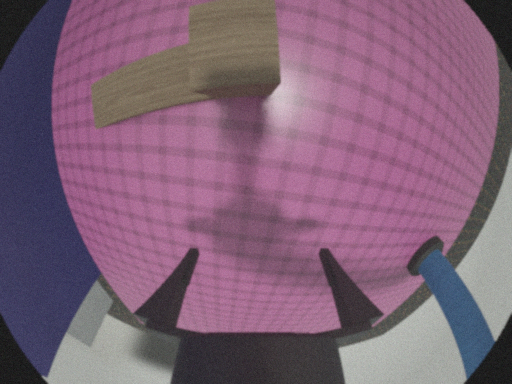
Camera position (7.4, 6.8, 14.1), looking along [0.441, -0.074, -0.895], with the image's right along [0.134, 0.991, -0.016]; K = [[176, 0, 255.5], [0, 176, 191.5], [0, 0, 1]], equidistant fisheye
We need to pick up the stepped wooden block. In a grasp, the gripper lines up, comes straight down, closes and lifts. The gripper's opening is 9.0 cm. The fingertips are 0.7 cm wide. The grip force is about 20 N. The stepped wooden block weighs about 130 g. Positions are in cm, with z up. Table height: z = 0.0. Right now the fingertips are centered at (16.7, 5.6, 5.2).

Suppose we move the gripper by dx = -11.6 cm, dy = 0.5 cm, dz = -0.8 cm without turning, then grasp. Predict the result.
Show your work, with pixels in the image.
Open fingertips: (164, 82) and (323, 75)
Their height above the table: 4.3 cm
Way in: clear.
The fingers overlap it by 2.0 cm from their tips.
Width at the pads: 3.8 cm
Once gripped, the pads press on it head-on.
Weight: about 130 g
Center of mass: (186, 69), 3.9 cm horizontally from the middle of where it's gripped
The pads can hold that.
Answer: It's held firmly, and lifts cleanly.

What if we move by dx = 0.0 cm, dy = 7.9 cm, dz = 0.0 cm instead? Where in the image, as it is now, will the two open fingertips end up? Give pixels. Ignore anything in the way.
(306, 242) and (399, 232)

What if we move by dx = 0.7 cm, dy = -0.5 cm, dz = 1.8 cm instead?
(190, 274) and (317, 276)

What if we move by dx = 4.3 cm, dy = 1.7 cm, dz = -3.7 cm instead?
(236, 253) and (321, 251)

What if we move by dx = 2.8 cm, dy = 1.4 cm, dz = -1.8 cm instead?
(228, 258) and (325, 255)
